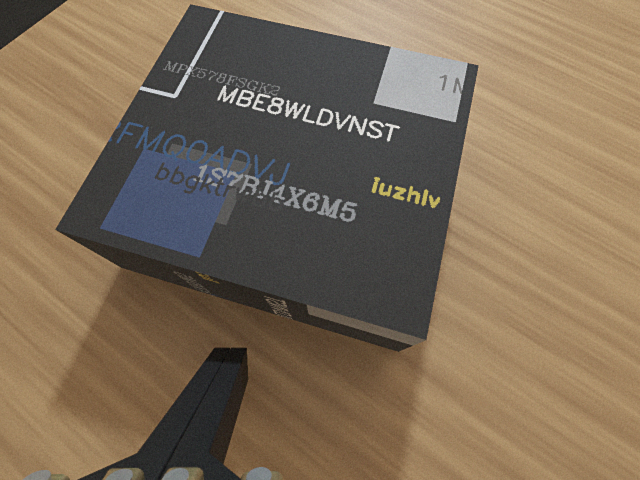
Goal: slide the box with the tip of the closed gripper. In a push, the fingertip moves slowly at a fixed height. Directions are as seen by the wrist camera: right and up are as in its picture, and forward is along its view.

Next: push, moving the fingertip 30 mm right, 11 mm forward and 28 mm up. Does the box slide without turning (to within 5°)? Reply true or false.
false
